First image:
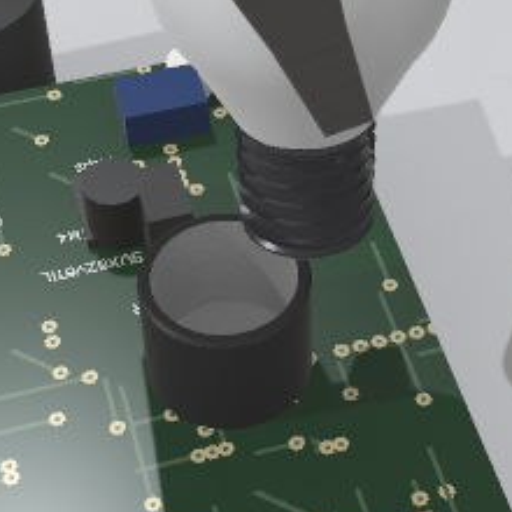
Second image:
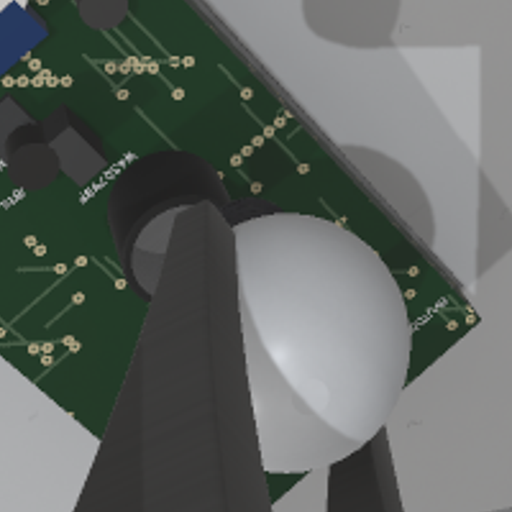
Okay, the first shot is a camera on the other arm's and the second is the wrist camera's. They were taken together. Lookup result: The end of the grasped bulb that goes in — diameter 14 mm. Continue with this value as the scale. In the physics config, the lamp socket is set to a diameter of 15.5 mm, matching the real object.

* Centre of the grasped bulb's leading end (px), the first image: [307, 219]
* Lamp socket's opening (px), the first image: [224, 276]
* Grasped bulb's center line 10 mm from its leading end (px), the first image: [305, 140]
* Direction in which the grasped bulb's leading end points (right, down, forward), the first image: [-0.01, 0.78, 0.63]
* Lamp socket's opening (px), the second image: [185, 254]
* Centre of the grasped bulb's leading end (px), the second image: [247, 243]
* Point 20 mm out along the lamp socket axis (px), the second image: [214, 332]
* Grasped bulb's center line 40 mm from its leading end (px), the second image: [301, 374]
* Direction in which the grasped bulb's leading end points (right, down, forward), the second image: [-0.17, -0.12, 0.98]
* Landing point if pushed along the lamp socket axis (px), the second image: [235, 218]
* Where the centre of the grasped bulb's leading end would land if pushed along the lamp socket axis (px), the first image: [307, 264]
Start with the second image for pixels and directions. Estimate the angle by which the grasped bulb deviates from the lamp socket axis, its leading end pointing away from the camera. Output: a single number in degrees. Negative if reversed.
+10
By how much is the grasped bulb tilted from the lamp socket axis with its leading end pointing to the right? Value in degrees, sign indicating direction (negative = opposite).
+1
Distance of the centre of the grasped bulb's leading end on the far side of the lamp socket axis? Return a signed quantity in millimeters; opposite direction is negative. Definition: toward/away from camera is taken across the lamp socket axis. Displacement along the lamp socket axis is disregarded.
-2.0
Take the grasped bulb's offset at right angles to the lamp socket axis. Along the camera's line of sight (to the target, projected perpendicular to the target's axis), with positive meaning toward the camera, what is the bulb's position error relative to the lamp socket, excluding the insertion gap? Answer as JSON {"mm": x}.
{"mm": 2.0}
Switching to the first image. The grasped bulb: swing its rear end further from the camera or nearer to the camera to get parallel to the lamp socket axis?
Nearer
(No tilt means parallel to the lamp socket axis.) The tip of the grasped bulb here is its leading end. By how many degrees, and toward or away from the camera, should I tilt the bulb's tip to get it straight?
10 degrees, away from the camera.
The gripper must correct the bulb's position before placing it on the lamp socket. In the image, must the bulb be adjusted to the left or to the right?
To the left
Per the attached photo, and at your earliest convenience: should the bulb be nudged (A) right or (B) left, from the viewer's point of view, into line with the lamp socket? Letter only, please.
B
